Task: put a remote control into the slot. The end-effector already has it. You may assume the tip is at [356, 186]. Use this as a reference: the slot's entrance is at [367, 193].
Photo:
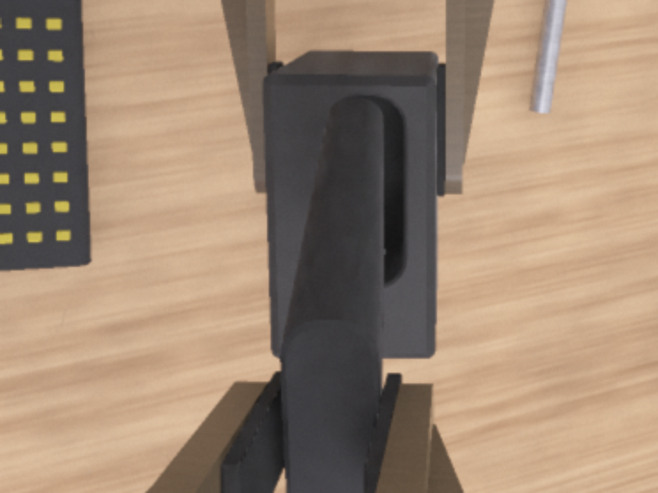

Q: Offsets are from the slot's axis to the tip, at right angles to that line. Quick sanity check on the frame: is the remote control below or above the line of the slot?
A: Above
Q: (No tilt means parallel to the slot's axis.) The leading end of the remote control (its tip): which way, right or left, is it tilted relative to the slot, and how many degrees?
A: Left, 2.7°
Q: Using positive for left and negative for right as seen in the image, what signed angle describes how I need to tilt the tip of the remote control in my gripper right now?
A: -2.7°
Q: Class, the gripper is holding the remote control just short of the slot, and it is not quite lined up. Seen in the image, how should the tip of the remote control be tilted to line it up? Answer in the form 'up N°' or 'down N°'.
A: down 7.8°
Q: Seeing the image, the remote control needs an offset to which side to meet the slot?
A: The right
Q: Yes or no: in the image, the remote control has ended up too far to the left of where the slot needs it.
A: Yes
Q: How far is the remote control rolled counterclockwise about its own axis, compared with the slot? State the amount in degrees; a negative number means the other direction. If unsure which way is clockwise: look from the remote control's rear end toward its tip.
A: -0.3
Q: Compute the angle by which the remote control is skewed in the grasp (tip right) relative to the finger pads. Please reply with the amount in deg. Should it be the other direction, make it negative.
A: -4.1
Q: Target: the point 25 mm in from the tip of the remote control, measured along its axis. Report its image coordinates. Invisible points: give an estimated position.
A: [353, 225]
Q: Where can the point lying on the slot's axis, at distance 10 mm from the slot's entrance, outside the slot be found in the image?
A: [364, 201]
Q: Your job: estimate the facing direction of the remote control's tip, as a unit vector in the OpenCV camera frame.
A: [-0.07, -0.35, 0.93]
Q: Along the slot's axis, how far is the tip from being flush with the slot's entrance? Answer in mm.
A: Can't tell exactly from nearly end-on: roughly 11 to 39 mm. A side view would settle it.
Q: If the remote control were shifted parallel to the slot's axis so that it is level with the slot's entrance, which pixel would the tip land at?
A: [361, 175]
